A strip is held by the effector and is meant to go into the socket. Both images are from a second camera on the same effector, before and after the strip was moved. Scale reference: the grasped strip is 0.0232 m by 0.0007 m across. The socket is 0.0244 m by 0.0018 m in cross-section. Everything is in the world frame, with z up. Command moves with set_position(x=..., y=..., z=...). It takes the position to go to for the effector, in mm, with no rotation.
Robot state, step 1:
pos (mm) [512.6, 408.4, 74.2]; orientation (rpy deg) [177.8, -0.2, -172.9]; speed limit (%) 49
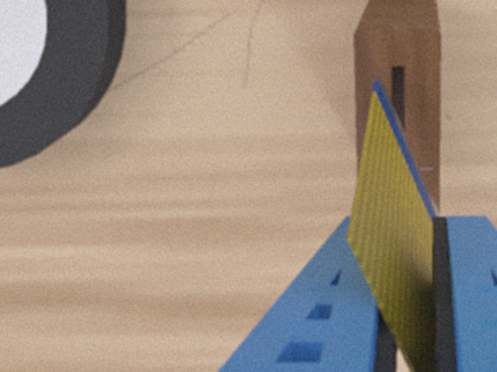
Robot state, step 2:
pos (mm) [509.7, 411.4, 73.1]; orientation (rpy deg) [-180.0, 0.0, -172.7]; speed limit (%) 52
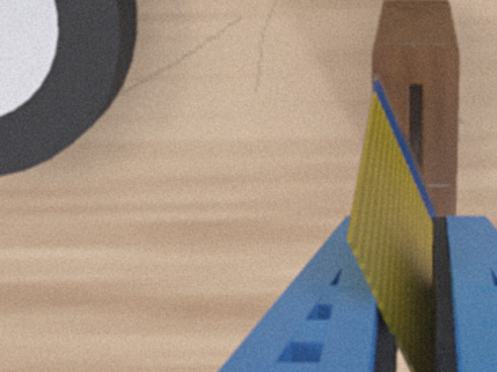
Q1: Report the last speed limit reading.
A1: 52%
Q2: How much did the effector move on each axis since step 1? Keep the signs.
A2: [-2.9, 3.0, -1.1]
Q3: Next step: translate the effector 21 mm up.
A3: set_position(x=509.7, y=411.4, z=94.1)
